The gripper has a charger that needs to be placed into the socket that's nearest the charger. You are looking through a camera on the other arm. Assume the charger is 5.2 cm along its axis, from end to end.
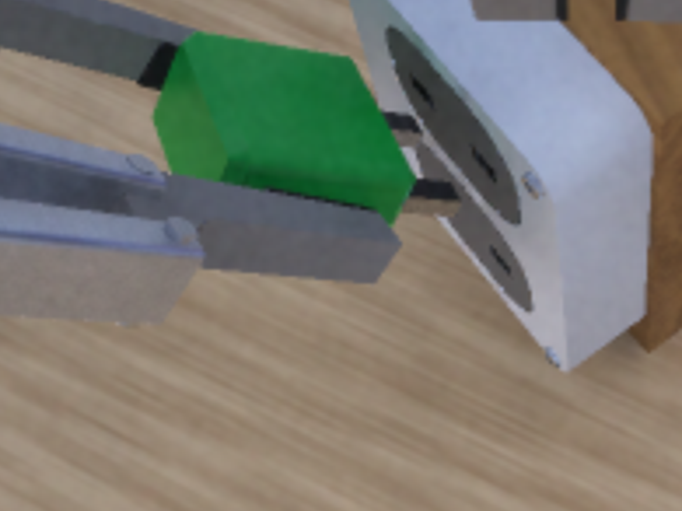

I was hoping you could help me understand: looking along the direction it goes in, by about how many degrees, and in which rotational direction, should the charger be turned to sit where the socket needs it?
10° clockwise

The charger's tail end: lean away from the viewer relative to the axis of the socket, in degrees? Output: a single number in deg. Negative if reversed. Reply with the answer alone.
-27

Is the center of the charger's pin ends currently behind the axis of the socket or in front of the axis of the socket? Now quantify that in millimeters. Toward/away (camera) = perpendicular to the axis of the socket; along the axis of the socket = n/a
Unclear from this view: somewhere between 6.0 mm in front and 8.0 mm behind. A closer look or another angle would help.

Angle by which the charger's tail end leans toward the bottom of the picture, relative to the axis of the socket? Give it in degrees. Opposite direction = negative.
-33

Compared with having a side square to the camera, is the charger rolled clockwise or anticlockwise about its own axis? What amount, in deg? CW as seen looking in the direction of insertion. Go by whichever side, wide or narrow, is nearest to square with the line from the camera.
36° clockwise
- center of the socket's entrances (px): (452,127)
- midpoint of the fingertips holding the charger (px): (307,157)
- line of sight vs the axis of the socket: 77°
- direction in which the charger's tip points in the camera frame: [0.77, 0.11, 0.63]
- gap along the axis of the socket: 6.2 mm
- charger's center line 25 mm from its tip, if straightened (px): (330,232)
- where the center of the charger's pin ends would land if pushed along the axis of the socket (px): (459,148)
